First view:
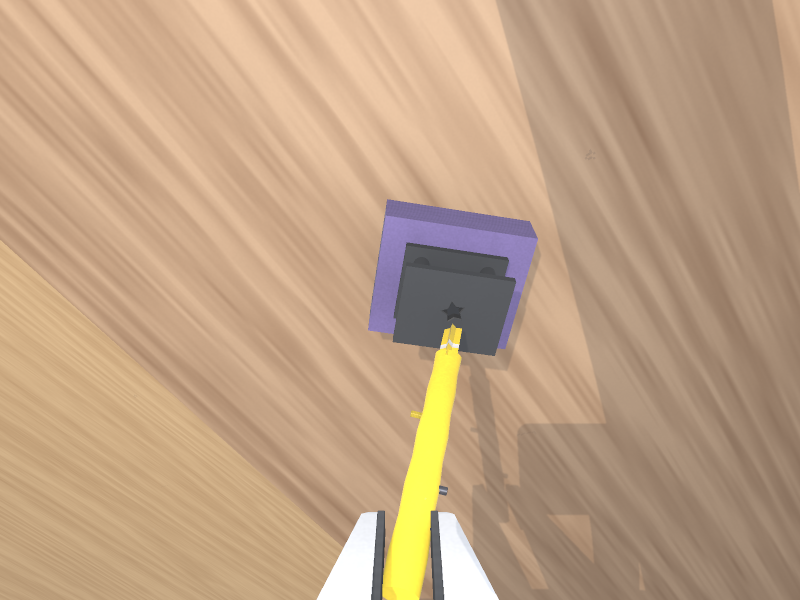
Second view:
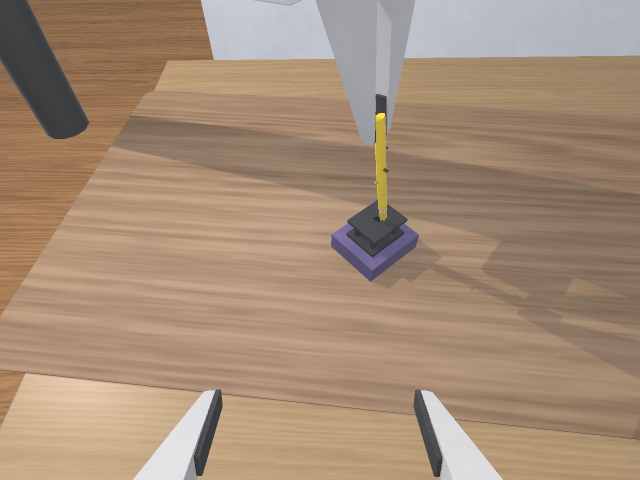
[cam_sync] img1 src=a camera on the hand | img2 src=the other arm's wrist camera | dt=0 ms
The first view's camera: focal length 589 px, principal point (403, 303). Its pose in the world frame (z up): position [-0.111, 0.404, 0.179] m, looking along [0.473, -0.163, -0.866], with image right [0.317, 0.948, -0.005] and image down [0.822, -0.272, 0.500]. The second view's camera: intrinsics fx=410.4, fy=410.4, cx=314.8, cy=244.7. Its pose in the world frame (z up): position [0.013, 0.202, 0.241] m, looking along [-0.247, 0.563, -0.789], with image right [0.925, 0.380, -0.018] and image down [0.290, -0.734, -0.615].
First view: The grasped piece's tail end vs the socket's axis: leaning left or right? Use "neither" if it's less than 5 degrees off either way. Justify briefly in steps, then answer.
Tip at (453, 331)
50 mm back along its center line: (430, 445)
If it were straight, that would be at (469, 455)
The difference has a component of 37.3 px left
At about 4.59 px/mm, that's 37.3 / 4.59 = 8.1 mm
Its tail end leans asin(8.1 / 50) = 9° that way, so its tip points right
=> left

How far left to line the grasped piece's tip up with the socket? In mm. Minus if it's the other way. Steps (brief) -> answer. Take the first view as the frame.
Tip at (453, 331), socket at (453, 312)
Gap along the axis ≈ 3.8 mm
Pushed straight in, it lands at (452, 324)
Its miss has a component of 1.9 px left
Scale that way ≈ 3.39 px/mm
Offset = 1.9 / 3.39 = 0.6 mm
=> -0.6

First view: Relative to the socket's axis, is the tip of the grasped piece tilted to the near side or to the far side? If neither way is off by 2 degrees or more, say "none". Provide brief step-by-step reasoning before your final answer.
Tip at (453, 331)
50 mm back along its center line: (430, 445)
If it were straight, that would be at (469, 455)
The difference has a component of 10.8 px to the near side
At about 3.4 px/mm, that's 10.8 / 3.4 = 3.2 mm
Its tail end leans asin(3.2 / 50) = 4° that way, so its tip points to the far side
=> far side

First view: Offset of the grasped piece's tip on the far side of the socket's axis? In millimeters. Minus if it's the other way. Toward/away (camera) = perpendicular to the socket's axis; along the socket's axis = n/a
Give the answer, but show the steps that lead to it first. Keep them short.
The first view: tip at (453, 331), socket at (453, 312)
The second view: tip at (383, 218), socket at (377, 219)
Let g be the gap along the axis, d the offset away from the first view's camera, and s the offset to the right in the first view
s ≈ -0.6 mm
In the first view it looks 5.4 mm out along the axis: 0.52 g + 0.86 d = 5.4
In the second view it looks 1.1 mm out along the axis: 0.67 g - 0.26 d + 0.7 s = 1.1
Solving: g = 3.8 mm, d = 4.0 mm
=> 4.0

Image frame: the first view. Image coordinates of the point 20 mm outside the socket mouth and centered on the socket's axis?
(458, 351)

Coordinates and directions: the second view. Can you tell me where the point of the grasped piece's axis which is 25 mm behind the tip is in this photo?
(382, 195)

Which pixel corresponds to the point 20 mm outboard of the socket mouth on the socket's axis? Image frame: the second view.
(380, 198)

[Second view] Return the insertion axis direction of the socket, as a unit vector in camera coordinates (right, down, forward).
[0.02, 0.61, 0.79]

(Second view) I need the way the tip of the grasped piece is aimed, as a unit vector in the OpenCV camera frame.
[0.16, 0.52, 0.84]

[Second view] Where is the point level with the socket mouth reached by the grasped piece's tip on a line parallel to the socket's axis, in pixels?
(382, 222)
